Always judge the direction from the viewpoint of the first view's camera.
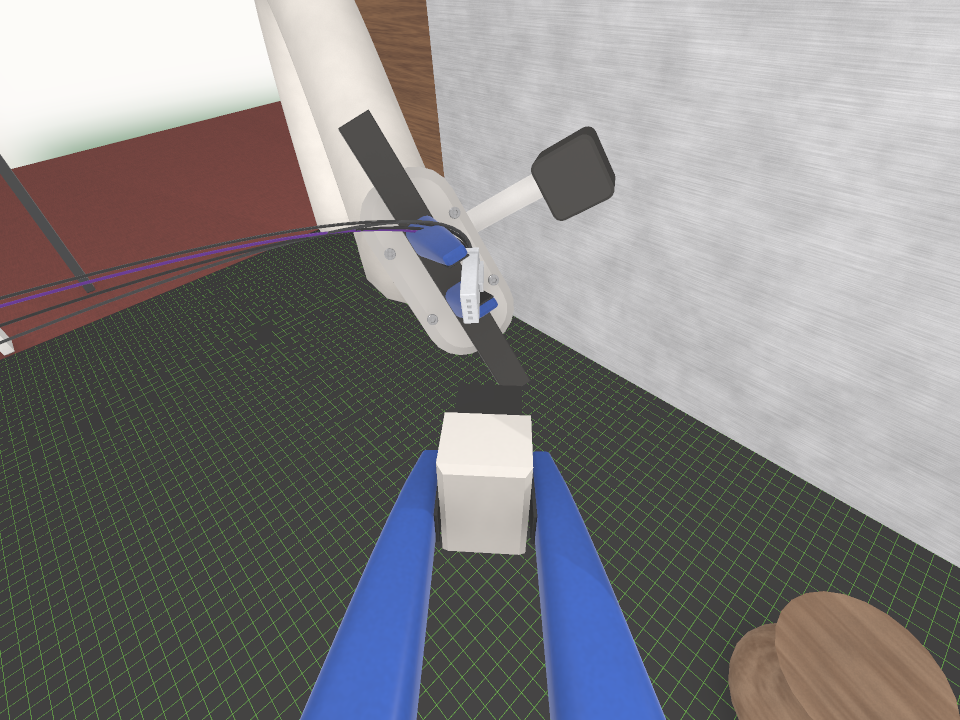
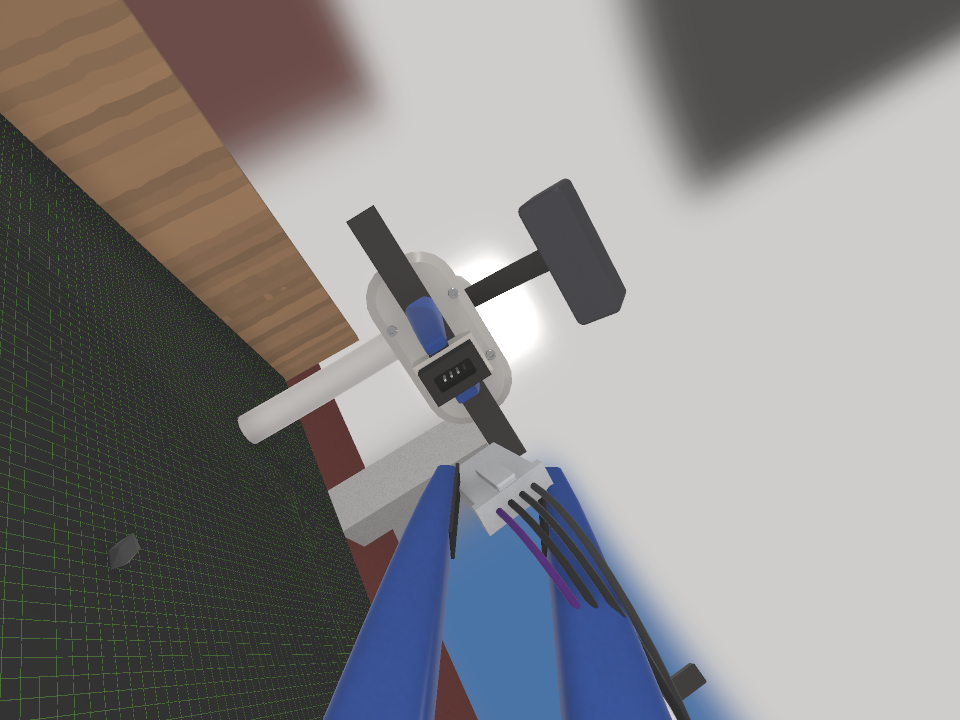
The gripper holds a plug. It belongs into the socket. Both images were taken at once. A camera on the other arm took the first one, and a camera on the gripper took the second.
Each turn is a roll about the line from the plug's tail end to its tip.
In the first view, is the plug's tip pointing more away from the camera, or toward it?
toward
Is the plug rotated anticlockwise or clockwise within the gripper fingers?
clockwise
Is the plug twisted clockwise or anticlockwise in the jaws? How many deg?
30° clockwise
